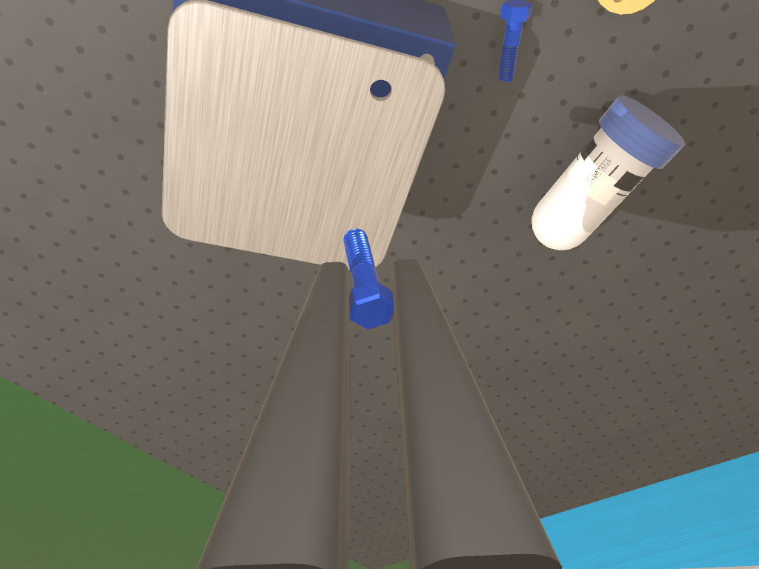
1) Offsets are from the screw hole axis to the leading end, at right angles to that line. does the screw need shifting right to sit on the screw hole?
yes
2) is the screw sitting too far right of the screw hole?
no
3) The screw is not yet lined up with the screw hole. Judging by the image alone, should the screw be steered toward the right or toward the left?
Toward the right
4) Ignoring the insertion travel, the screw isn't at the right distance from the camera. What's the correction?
Bring it closer to the camera.
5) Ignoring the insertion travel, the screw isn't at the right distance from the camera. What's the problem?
It's too far from the camera.
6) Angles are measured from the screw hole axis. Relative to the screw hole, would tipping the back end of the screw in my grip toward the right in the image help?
No
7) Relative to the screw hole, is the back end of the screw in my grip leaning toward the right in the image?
Yes
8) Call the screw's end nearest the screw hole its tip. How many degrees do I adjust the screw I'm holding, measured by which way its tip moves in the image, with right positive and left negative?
8.4°
